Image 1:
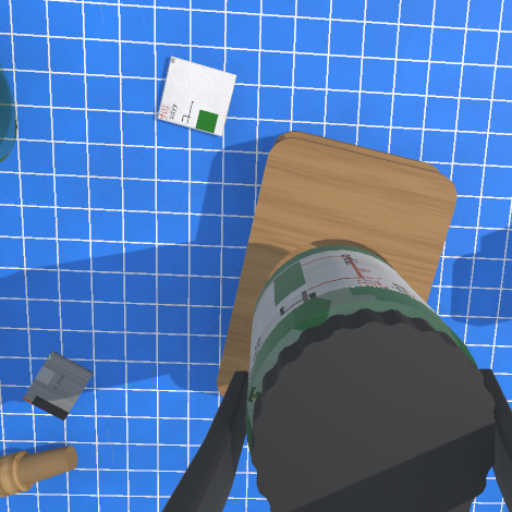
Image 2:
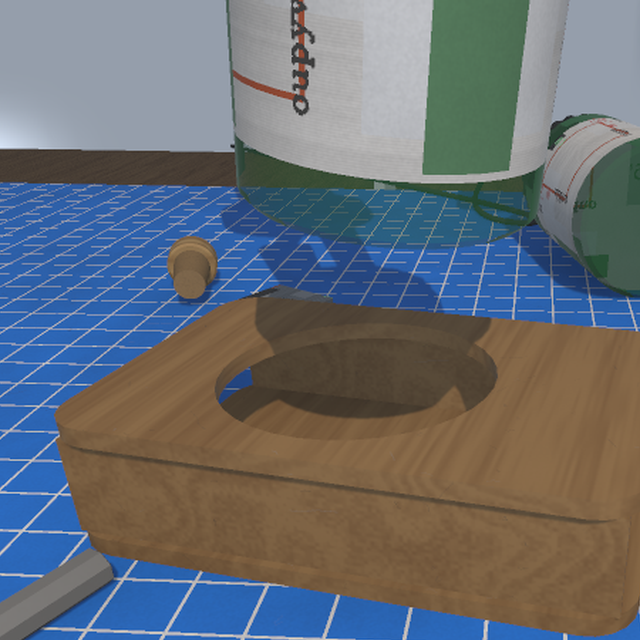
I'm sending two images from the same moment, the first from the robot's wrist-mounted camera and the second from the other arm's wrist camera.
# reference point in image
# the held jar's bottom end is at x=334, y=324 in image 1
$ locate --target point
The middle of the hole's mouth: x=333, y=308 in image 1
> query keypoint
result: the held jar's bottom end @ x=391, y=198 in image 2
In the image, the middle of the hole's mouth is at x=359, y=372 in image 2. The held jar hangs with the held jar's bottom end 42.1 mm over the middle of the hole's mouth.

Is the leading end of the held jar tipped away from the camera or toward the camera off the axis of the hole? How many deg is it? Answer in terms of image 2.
5° away
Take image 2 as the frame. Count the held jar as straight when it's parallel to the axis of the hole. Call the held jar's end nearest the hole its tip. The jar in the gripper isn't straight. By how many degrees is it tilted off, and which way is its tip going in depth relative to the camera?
5°, tip away from the camera
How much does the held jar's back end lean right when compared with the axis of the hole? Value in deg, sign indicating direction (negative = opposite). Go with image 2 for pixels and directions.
5
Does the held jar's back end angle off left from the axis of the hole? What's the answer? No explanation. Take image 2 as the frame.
no
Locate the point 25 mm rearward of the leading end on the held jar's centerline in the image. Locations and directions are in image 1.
x=341, y=344
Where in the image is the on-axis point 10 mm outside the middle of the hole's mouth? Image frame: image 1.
x=334, y=316
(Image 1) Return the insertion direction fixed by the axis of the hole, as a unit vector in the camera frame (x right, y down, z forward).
[-0.05, -0.23, 0.97]
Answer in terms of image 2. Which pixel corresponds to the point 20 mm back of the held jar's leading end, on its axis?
x=395, y=103
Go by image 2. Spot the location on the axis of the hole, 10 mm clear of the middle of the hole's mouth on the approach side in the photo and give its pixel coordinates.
x=356, y=334
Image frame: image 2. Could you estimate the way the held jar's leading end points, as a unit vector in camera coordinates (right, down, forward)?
[-0.12, 0.84, 0.54]
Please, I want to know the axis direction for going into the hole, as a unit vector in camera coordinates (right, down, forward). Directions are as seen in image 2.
[-0.01, 0.88, 0.47]
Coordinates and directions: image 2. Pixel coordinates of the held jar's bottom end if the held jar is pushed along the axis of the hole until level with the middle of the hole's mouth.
x=400, y=371
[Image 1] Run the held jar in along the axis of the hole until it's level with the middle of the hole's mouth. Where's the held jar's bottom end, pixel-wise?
x=331, y=288
